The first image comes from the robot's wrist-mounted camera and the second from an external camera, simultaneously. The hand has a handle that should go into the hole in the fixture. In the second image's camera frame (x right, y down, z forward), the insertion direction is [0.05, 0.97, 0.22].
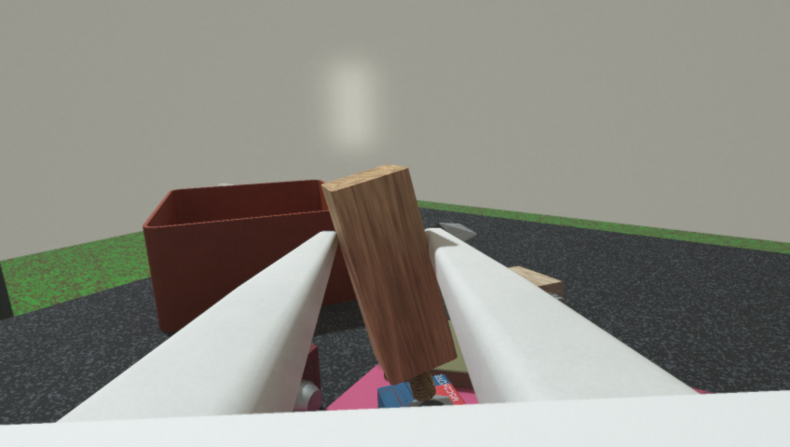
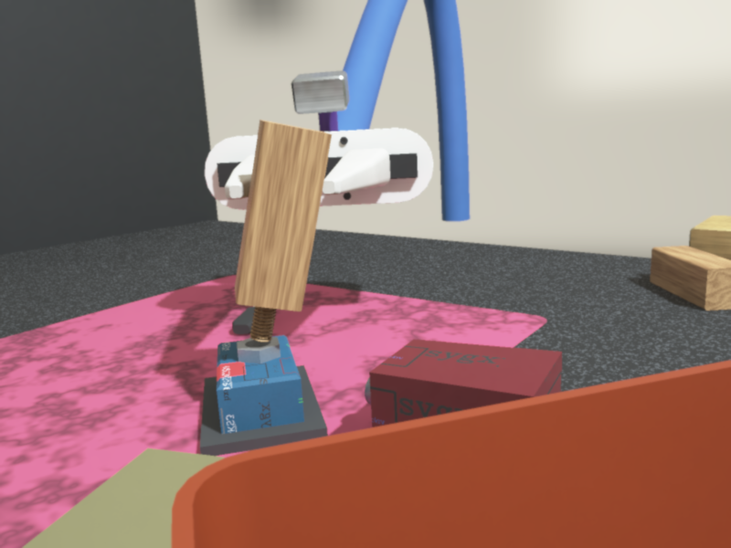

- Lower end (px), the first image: (424, 393)
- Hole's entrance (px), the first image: (432, 409)
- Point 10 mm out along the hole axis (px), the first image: (432, 387)
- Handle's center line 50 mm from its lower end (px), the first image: (393, 284)
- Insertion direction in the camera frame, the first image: [0.02, 0.97, 0.24]
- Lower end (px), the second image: (260, 338)
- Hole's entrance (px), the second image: (257, 343)
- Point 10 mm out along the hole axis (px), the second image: (255, 322)
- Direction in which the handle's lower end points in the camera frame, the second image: [-0.19, 0.96, 0.22]
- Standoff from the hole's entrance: 4 mm
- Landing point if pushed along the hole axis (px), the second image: (261, 346)
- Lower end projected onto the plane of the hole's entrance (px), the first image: (424, 401)
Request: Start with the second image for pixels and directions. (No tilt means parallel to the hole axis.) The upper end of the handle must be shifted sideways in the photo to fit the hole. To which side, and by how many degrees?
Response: Left, 14°
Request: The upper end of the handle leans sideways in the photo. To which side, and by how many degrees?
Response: Right, 14°
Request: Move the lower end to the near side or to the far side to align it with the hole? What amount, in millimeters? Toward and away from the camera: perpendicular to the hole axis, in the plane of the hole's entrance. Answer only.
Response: Far side, 5 mm
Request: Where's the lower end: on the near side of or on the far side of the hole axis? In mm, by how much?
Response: Near side, 5 mm
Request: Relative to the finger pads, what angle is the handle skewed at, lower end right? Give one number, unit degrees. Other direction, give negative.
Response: -14
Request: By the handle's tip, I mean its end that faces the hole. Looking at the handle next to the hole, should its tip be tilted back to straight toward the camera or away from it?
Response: Its tip should be tilted back toward the camera.
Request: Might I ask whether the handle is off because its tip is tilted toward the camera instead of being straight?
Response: No
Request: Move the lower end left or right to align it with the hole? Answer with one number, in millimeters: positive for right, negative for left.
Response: -1
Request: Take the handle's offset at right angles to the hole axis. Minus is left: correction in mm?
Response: -1 mm
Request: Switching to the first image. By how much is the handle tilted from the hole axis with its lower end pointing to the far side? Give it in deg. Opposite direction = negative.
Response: 2
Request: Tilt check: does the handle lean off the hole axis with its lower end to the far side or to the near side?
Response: Far side
